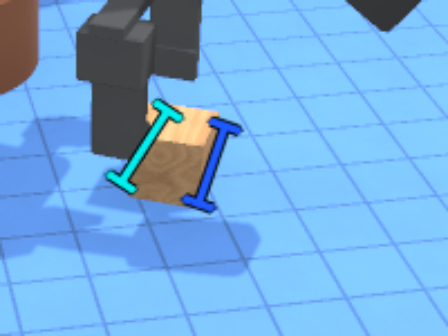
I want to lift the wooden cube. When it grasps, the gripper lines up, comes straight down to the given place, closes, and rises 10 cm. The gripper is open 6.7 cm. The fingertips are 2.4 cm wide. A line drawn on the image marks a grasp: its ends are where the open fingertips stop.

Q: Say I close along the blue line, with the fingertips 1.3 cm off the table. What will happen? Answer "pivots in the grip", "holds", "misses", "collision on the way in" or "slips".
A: holds
